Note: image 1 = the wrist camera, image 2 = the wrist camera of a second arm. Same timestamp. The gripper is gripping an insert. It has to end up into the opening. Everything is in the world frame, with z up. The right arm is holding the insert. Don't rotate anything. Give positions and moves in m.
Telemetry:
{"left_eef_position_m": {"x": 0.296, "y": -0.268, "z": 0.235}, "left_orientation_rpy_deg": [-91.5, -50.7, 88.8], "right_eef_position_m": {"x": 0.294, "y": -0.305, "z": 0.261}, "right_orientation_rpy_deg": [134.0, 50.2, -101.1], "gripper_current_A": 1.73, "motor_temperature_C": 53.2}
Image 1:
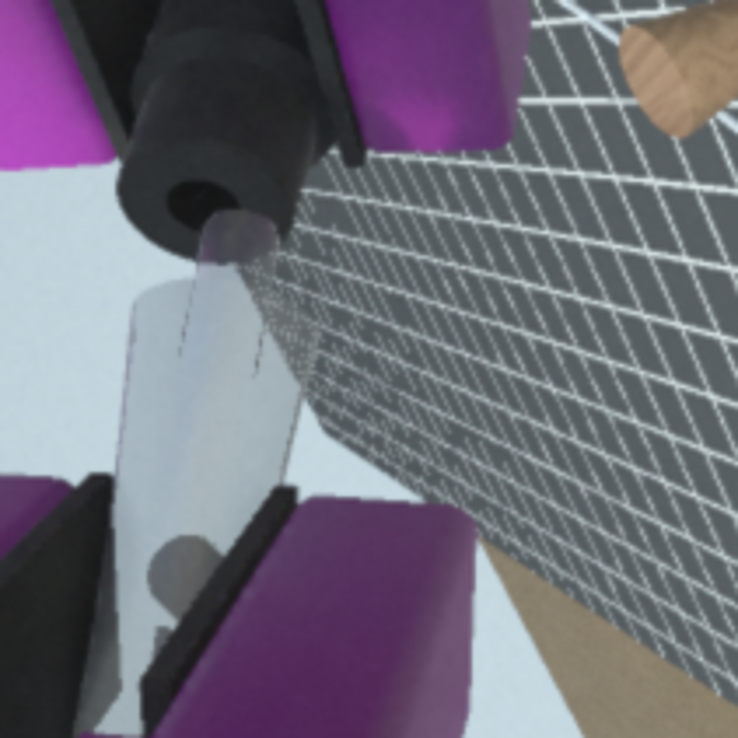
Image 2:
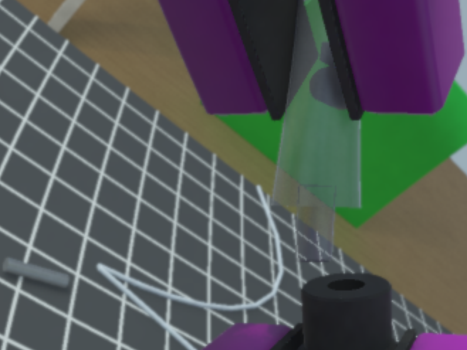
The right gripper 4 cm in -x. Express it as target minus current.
{"x": -0.040, "y": 0.000, "z": 0.000}
